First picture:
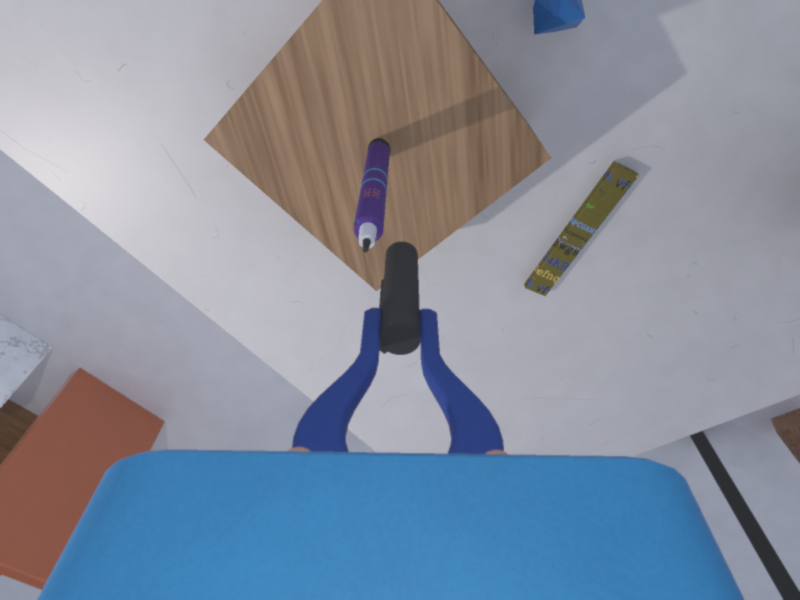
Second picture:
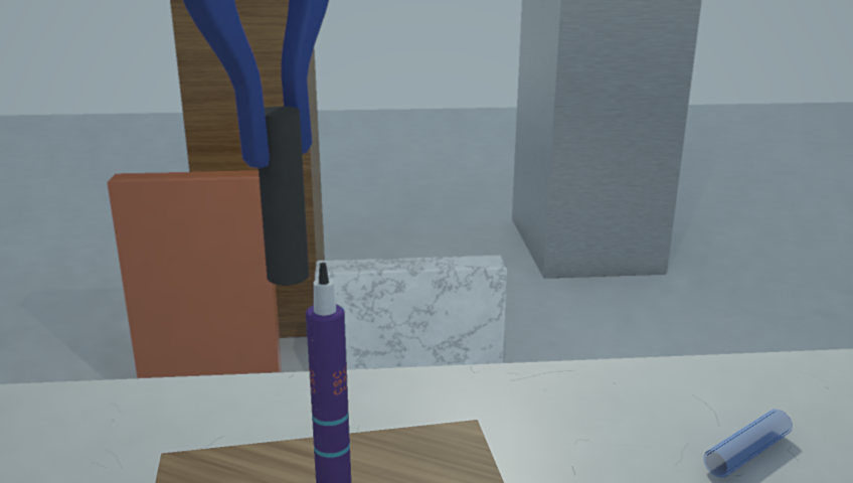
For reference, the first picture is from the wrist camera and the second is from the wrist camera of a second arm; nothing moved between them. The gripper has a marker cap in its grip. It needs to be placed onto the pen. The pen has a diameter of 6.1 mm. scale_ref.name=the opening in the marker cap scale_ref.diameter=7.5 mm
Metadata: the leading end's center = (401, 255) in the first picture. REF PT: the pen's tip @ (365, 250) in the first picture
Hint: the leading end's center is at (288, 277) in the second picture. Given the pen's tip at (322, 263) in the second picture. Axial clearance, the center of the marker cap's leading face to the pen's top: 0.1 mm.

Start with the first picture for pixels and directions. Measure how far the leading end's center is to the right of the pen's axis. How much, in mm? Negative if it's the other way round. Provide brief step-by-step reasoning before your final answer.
Leading end at (401, 255), pen at (365, 250)
Gap along the axis ≈ 0.1 mm
Pushed straight on, it lands at (401, 254)
Its miss has a component of 36.4 px right
Scale that way ≈ 3.0 px/mm
Offset = 36.4 / 3.0 = 12.1 mm
So: 12.1
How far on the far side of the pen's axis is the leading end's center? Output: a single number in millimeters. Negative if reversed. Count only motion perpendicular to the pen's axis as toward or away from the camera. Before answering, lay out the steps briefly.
The first picture: leading end at (401, 255), pen at (365, 250)
The second picture: leading end at (288, 277), pen at (322, 263)
Let g be the gap along the axis, d the offset away from the first picture's camera, and s the offset to the right in the first picture
s ≈ 12.2 mm
In the first picture it looks -0.1 mm out along the axis: 0.51 g + 0.86 d - 0.06 s = -0.1
In the second picture it looks -3.1 mm out along the axis: 0.92 g + 0.28 d - 0.28 s = -3.1
Solving: g = 0.1 mm, d = 0.6 mm
So: 0.6
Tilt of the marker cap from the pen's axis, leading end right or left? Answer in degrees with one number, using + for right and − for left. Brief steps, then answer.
Leading end at (401, 255)
30 mm back along its center line: (400, 309)
If it were straight, that would be at (400, 309)
The difference has a component of 0.0 px left
At about 3.49 px/mm, that's 0.0 / 3.49 = 0.0 mm
Its rear end leans asin(0.0 / 30) = 0° that way
So: 0
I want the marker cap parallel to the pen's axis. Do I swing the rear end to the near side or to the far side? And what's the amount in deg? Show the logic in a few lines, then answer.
If it were straight, the marker cap would be seen about 31° from end-on
It's seen about 31° from end-on
Its rear end leans 31 - 31 = 0°
So: 0 degrees
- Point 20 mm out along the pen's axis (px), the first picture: (361, 283)
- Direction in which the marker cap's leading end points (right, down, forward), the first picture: [0.00, -0.60, 0.80]
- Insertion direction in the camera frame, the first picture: [0.00, -0.60, 0.80]
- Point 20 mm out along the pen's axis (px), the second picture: (319, 193)
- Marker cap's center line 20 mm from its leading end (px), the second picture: (283, 204)
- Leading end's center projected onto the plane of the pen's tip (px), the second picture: (288, 277)
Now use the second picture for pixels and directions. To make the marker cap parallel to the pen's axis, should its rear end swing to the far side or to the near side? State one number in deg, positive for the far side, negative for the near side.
0
